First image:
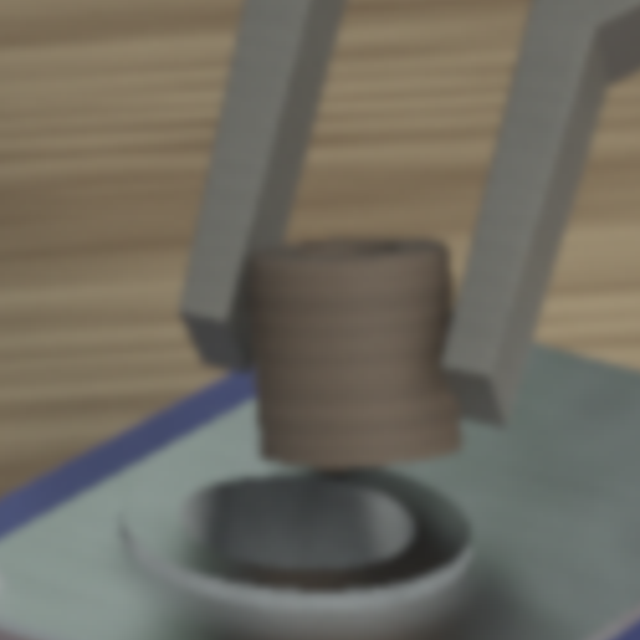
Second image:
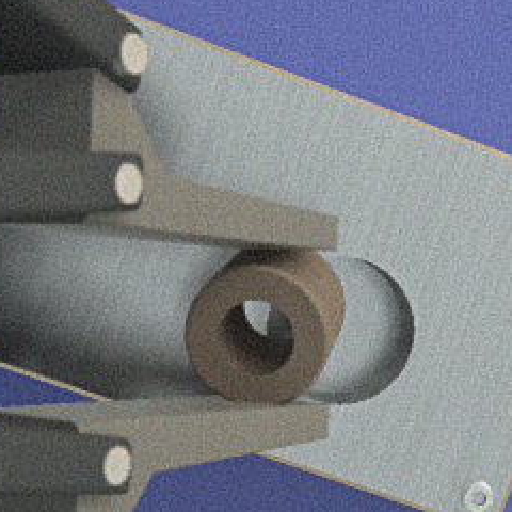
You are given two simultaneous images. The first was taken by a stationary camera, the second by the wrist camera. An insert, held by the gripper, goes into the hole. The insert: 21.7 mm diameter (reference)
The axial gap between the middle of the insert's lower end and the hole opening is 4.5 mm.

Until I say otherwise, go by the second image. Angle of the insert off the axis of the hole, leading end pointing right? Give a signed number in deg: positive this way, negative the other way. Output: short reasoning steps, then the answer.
Leading end at [279, 305]
20 mm back along its center line: [258, 335]
If it were straight, that would be at [287, 314]
The difference has a component of 29.3 px left
At about 6.78 px/mm, that's 29.3 / 6.78 = 4.3 mm
Its rear end leans asin(4.3 / 20) = 12° that way, so its leading end points right
=> 12
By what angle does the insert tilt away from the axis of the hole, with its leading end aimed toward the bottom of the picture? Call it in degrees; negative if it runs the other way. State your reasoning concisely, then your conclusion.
Leading end at [279, 305]
20 mm back along its center line: [258, 335]
If it were straight, that would be at [287, 314]
The difference has a component of 21.3 px toward the bottom of the picture
At about 6.77 px/mm, that's 21.3 / 6.77 = 3.1 mm
Its rear end leans asin(3.1 / 20) = 9° that way, so its leading end points toward the top of the picture
=> -9
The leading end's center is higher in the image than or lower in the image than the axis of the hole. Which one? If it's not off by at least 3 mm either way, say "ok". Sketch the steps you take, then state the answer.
Leading end at [279, 305], hole at [340, 331]
Gap along the axis ≈ 4.5 mm
Pushed straight in, it lands at [277, 303]
Its miss has a component of 27.8 px toward the top of the picture
Scale that way ≈ 6.0 px/mm
Offset = 27.8 / 6.0 = 4.6 mm
=> higher
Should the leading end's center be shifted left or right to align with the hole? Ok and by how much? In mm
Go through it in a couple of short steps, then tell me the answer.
Leading end at [279, 305], hole at [340, 331]
Gap along the axis ≈ 4.5 mm
Pushed straight in, it lands at [277, 303]
Its miss has a component of 63.5 px left
Scale that way ≈ 5.99 px/mm
Offset = 63.5 / 5.99 = 10.6 mm
=> right, 10.6 mm
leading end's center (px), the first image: [360, 451]
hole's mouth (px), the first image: [296, 520]
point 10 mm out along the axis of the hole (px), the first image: [300, 433]
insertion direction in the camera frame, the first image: [0.00, 0.95, 0.30]
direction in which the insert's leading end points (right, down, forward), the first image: [0.07, 1.00, 0.04]
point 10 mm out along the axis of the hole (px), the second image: [347, 336]
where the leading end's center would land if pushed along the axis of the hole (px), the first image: [358, 489]
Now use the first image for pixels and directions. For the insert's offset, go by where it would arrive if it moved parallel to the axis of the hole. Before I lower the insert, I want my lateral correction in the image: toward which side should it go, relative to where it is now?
The left.
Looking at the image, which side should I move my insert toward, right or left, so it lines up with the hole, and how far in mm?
Left, 6.4 mm
